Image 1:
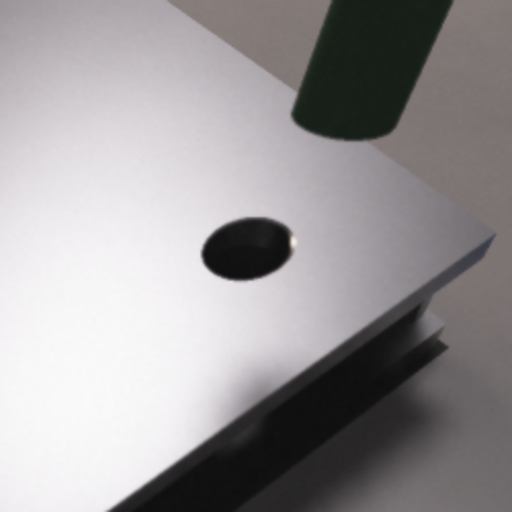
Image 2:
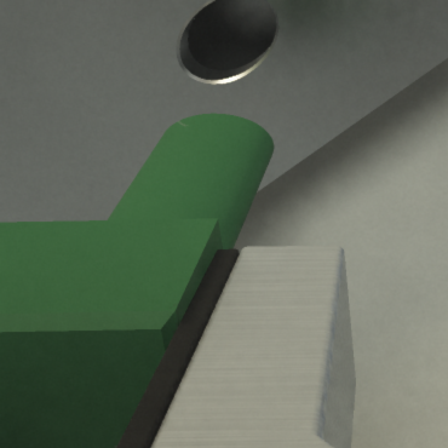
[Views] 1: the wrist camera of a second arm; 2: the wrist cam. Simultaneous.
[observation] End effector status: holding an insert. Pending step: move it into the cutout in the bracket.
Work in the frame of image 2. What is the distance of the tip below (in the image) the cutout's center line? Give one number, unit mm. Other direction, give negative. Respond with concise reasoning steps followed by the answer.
Tip at [217, 145], cutout at [227, 38]
Gap along the axis ≈ 27.3 mm
Pushed straight in, it lands at [258, 78]
Its miss has a component of 39.9 px down in the image
Scale that way ≈ 6.89 px/mm
Offset = 39.9 / 6.89 = 5.8 mm
=> 5.8
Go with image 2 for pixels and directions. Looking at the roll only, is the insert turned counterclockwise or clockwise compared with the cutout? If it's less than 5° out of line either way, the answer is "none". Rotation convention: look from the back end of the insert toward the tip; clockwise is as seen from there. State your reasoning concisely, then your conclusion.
Across its tip, its midline runs from [162, 146] to [273, 144]
Matched to the cutout, that would run from [176, 175] to [259, 115]
So it's rolled about 34° clockwise
=> Clockwise
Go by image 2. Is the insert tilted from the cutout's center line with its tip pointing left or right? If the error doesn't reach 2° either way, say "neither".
neither
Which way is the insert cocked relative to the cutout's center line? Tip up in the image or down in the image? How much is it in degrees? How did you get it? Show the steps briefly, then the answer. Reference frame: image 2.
Tip at [217, 145]
50 mm back along its center line: [93, 379]
If it were straight, that would be at [86, 361]
The difference has a component of 18.4 px down in the image
At about 10.38 px/mm, that's 18.4 / 10.38 = 1.8 mm
Its back end leans asin(1.8 / 50) = 2° that way, so its tip points up in the image
=> 2° up
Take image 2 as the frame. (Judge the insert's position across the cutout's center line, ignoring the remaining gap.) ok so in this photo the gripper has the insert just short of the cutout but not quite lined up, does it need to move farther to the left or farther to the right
farther to the left
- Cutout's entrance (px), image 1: [248, 248]
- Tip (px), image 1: [344, 118]
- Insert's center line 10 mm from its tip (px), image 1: [372, 49]
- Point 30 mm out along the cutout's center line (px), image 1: [309, 69]
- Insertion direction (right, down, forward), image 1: [-0.11, 0.58, 0.81]
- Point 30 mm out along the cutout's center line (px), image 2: [173, 108]
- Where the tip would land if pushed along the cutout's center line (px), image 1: [283, 276]
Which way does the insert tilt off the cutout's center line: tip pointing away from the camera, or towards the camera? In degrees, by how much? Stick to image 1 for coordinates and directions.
2° away
